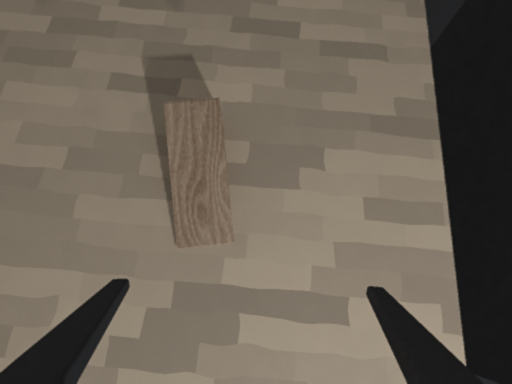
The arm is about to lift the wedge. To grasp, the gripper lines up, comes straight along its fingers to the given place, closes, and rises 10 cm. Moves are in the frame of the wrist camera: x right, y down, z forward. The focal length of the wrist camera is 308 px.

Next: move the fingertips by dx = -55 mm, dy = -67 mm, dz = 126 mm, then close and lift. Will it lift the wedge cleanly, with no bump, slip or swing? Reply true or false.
true

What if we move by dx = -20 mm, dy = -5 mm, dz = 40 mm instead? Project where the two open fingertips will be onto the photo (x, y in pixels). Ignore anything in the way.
[122, 250] and [300, 255]

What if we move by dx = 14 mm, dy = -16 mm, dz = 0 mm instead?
[165, 240] and [402, 248]

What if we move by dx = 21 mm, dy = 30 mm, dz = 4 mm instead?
[188, 356] and [416, 362]

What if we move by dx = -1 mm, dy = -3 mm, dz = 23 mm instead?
[147, 260] and [345, 267]

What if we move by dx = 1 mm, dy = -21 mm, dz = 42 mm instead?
[163, 217] and [338, 223]

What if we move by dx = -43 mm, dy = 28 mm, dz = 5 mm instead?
[24, 351] and [253, 357]
